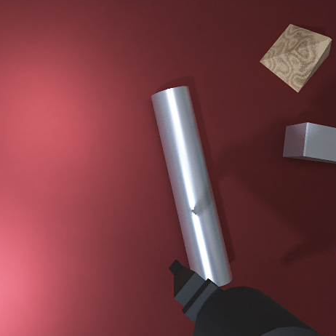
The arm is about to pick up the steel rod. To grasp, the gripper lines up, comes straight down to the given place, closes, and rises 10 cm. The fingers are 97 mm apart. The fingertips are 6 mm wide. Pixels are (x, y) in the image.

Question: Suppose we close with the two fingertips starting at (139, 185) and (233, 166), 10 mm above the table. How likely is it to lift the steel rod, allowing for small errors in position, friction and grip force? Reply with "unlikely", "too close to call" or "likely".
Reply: too close to call
